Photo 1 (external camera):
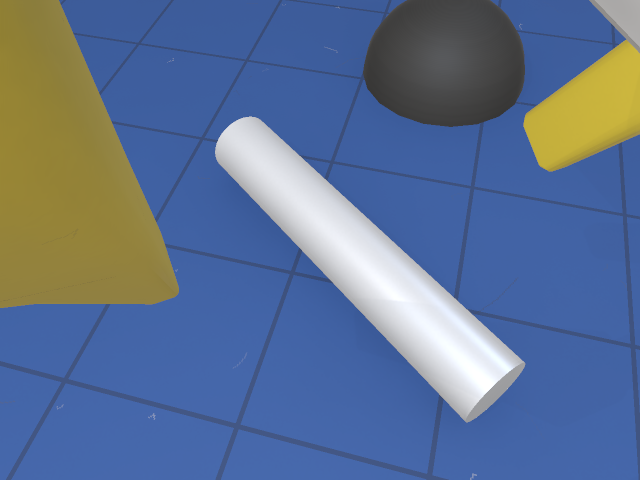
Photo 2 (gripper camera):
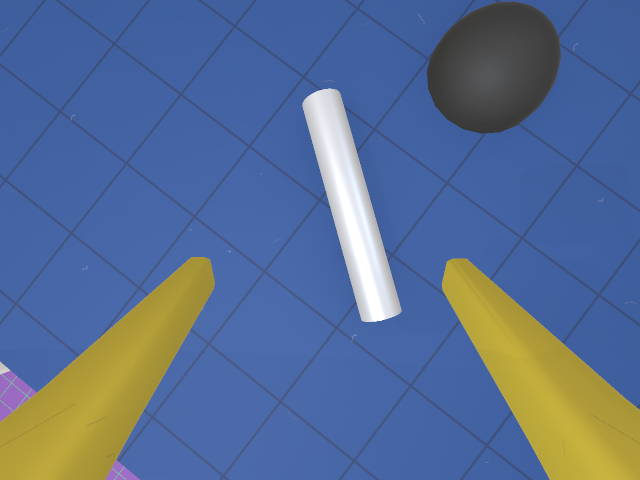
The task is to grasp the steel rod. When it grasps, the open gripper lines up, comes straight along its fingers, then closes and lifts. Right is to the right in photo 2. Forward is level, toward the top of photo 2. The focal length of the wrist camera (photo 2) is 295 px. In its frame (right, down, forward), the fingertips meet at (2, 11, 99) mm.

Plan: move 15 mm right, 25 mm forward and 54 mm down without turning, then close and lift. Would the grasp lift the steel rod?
No

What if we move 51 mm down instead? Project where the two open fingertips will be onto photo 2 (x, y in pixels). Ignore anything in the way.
(251, 265) and (404, 266)

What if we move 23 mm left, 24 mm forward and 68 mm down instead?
(219, 221) and (355, 221)

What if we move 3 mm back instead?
(212, 281) and (444, 283)

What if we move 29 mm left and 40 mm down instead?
(185, 266) and (349, 267)

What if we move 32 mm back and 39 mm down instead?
(243, 336) and (412, 338)

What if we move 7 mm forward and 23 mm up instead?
(180, 250) and (478, 252)

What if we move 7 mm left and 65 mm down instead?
(245, 264) and (384, 265)

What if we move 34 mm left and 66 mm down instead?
(198, 264) and (336, 265)
